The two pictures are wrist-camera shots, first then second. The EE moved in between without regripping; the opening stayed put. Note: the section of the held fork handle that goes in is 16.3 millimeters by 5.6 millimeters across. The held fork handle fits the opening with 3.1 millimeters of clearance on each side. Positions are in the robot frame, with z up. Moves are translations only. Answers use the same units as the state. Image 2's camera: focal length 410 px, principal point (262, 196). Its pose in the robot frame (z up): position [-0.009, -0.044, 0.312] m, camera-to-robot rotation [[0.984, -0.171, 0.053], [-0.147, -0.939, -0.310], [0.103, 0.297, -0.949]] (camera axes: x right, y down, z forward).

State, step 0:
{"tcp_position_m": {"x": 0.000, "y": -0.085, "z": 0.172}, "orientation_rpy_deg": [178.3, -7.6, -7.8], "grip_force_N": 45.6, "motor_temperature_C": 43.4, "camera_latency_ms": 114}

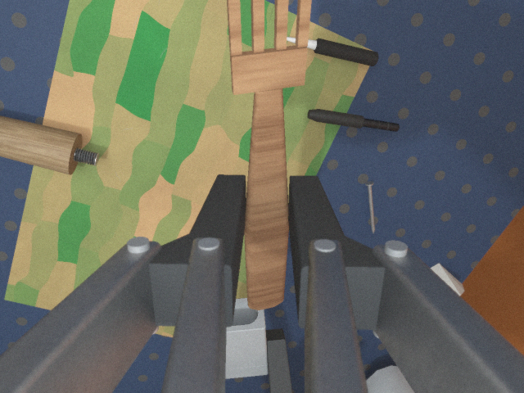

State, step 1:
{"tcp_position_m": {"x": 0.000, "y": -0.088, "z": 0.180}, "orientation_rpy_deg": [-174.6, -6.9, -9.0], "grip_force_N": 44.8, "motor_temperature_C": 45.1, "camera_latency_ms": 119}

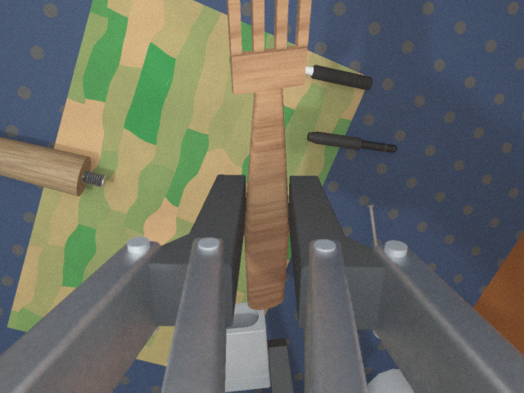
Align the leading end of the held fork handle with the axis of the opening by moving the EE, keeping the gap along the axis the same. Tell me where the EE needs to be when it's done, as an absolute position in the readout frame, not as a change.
{"x": -0.015, "y": -0.086, "z": 0.176}

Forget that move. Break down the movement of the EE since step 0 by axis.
{"x": 0.000, "y": -0.003, "z": 0.008}
